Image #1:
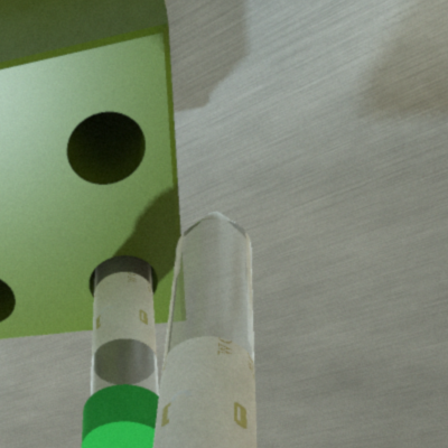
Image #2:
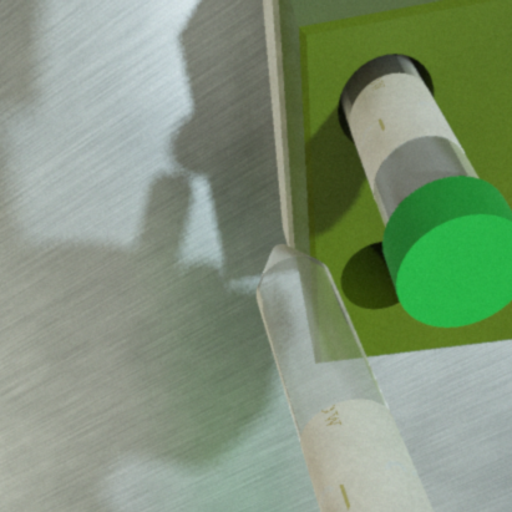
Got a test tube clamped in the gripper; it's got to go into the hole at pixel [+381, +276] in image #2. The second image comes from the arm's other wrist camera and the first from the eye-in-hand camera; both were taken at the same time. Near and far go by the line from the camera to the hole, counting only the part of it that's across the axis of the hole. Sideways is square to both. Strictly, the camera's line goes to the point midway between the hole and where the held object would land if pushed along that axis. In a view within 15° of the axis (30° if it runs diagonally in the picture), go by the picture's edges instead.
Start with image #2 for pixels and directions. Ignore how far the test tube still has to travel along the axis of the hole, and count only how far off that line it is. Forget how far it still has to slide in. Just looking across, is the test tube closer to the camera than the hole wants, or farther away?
closer
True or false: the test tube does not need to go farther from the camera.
False
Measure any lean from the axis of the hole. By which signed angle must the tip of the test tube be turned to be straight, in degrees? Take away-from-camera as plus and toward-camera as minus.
+4°
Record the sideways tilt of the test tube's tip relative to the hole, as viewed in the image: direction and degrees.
Left, 6°
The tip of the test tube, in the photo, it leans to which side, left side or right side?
left
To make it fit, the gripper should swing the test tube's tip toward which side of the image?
Right
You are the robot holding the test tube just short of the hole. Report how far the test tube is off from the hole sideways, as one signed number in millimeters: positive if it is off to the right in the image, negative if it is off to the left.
-19 mm
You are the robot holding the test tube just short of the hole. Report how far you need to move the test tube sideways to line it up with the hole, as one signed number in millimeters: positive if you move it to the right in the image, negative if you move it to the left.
+19 mm
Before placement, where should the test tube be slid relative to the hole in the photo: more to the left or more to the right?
It should be slid more to the right.
